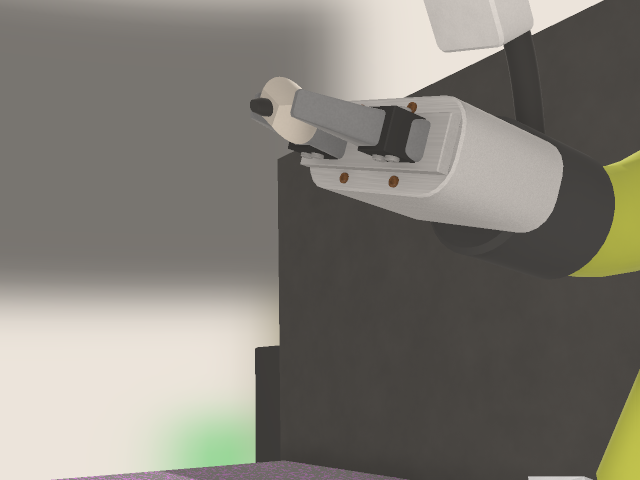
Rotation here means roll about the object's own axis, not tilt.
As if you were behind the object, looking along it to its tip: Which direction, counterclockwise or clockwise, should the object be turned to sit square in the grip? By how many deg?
clockwise, 29 degrees
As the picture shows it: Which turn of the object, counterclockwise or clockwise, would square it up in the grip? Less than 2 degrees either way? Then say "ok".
counterclockwise
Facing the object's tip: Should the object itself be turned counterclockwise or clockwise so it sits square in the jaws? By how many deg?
counterclockwise, 29 degrees
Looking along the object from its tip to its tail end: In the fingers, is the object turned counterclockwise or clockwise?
clockwise
